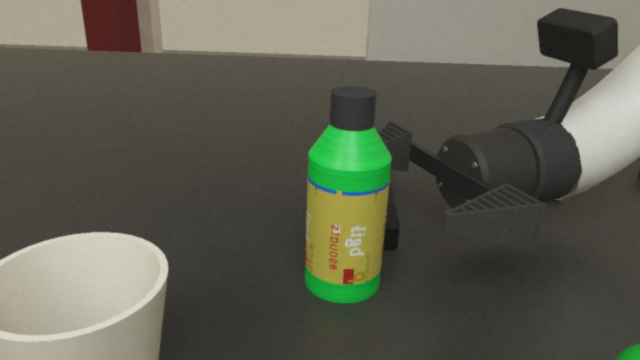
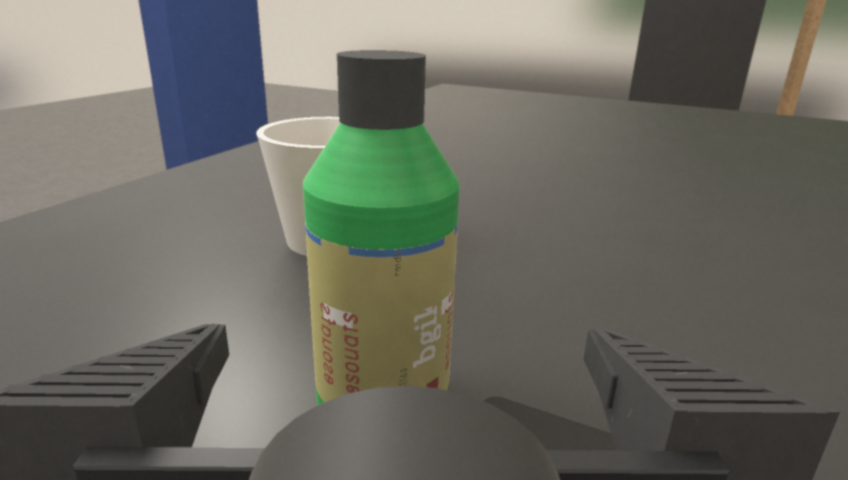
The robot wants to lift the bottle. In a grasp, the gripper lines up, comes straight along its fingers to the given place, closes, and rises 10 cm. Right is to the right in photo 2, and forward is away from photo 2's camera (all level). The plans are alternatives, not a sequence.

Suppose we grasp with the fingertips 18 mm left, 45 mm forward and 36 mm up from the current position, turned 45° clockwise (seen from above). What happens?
It's held firmly, and lifts cleanly.

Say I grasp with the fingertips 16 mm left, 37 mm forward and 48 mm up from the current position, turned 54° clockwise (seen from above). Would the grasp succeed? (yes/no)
no

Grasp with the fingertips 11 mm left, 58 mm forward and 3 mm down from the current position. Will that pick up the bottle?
Yes.
